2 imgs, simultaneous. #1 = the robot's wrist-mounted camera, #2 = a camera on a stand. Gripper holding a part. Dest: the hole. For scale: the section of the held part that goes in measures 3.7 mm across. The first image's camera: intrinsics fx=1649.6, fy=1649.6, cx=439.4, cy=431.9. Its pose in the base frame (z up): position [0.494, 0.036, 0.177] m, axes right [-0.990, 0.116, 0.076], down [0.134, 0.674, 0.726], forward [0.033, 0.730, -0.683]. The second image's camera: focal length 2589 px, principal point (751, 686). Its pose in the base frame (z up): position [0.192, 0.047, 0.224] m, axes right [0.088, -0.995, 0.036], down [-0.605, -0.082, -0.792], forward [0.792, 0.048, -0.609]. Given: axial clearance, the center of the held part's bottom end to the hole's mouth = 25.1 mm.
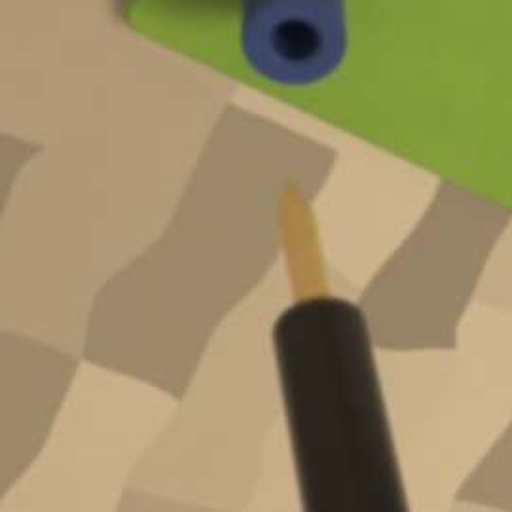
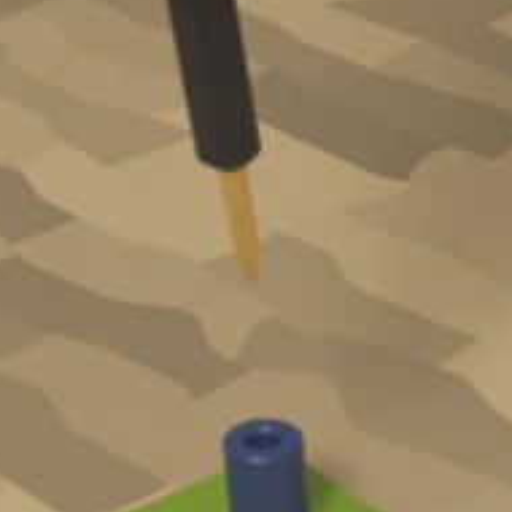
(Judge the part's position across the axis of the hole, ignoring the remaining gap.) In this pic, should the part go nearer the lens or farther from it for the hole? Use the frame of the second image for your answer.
Nearer
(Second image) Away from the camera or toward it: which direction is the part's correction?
Toward the camera.
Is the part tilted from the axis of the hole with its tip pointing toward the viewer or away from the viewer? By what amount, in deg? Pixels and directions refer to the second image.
away, 5°
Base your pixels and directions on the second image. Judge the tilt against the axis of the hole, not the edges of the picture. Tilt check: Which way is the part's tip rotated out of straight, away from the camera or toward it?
The tip is rotated 5° away from the camera.
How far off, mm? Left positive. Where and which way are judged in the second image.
-0.7 mm
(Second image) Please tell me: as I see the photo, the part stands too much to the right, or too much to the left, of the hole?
Too much to the right
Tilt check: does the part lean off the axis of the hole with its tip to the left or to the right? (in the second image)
right
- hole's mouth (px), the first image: (294, 43)
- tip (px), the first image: (288, 180)
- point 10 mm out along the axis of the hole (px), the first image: (296, 95)
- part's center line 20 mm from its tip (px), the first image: (316, 316)
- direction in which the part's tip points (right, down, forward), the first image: [-0.19, -0.74, 0.65]
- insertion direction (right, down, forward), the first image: [-0.08, -0.73, 0.68]
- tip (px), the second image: (253, 284)
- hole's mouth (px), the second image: (262, 438)
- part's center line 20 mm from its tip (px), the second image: (231, 163)
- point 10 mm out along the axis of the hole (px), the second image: (257, 379)
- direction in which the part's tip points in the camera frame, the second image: [0.02, 0.72, 0.69]
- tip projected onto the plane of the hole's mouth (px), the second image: (267, 435)
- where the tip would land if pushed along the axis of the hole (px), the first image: (285, 40)
